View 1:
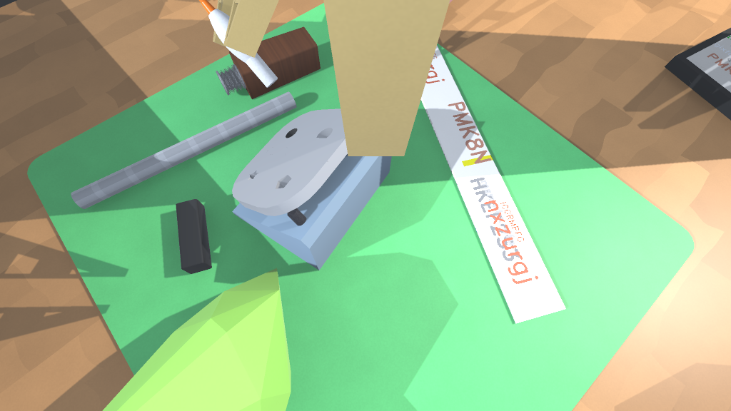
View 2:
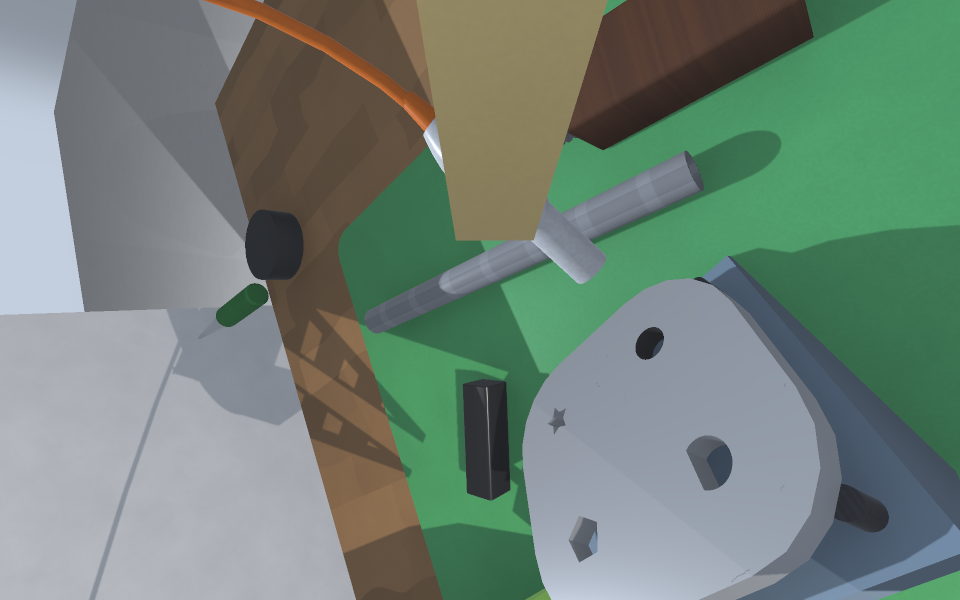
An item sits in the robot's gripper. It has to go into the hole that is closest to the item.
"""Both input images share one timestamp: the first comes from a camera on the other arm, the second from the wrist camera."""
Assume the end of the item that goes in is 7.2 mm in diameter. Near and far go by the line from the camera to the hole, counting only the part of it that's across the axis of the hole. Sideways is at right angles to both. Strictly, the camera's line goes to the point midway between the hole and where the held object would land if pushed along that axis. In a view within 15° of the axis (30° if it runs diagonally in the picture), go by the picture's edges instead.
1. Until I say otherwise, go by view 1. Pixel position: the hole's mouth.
[291, 133]
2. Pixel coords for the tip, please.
[272, 83]
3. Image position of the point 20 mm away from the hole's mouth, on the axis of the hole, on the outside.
[266, 102]
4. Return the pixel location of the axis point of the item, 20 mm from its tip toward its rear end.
[242, 47]
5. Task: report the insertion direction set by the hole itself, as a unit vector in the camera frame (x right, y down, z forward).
[0.47, 0.63, 0.62]
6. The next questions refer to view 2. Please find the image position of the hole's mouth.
[649, 343]
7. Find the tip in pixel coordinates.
[592, 269]
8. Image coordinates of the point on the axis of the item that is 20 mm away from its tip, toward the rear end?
[512, 196]
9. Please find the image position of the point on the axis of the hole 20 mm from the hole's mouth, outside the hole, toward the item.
[580, 305]
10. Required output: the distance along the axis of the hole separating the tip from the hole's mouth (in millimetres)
25.0
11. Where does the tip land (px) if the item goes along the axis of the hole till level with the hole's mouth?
[681, 322]
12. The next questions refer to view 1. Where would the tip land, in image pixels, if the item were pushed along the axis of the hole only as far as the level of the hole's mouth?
[302, 122]
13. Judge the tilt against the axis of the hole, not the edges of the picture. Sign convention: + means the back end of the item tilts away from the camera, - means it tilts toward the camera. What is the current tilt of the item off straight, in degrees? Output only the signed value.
+19
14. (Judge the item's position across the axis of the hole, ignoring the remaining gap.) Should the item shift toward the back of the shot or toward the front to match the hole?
Toward the front
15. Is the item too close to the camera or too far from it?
Too far
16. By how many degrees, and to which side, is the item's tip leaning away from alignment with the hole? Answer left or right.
3 degrees, right
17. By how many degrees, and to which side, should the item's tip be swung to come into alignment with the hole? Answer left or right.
3 degrees, left
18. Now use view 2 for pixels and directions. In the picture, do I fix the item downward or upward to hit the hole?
Fix it downward in the picture.
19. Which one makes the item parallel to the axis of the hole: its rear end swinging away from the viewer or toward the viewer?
toward
